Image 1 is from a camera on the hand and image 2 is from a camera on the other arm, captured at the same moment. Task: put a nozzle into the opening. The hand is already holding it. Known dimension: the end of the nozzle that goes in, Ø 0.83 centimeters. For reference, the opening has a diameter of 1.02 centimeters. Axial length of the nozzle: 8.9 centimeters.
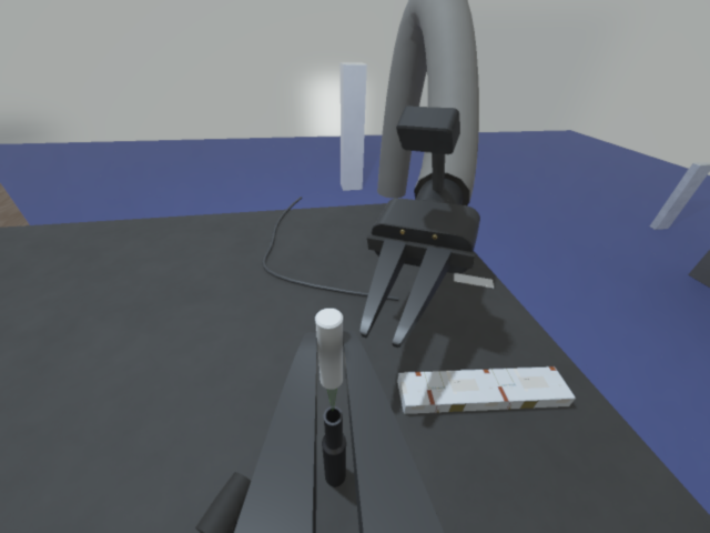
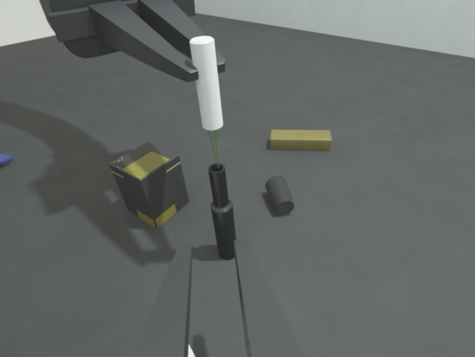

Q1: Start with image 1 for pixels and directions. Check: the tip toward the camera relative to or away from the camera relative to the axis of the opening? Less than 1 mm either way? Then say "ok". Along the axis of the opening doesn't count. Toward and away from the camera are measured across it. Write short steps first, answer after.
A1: Image 1: tip at [332, 409], opening at [333, 415]
Image 2: tip at [218, 167], opening at [216, 167]
Let g be the gap along the axis, d the offset away from image 1's camera, and s the offset to the right in image 1
s ≈ 0.0 mm
In image 1 it looks 3.7 mm out along the axis: 0.46 g + 0.89 d = 3.7
In image 2 it looks 0.1 mm out along the axis: 0.81 g - 0.52 d - 0.28 s = 0.1
Solving: g = 2.1 mm, d = 3.1 mm
=> away
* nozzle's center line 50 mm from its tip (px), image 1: [331, 364]
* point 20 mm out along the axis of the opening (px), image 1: [332, 399]
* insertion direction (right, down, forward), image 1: [-0.02, 0.80, 0.60]
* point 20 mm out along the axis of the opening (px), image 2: [213, 145]
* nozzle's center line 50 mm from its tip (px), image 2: [210, 104]
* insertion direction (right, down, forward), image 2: [0.07, 0.78, 0.62]
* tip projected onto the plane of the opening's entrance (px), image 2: [218, 169]
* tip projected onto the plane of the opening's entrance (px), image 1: [332, 410]
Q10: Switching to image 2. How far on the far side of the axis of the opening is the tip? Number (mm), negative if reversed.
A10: -2.7
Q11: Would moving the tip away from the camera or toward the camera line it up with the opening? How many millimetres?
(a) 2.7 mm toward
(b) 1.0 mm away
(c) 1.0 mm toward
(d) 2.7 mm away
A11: d
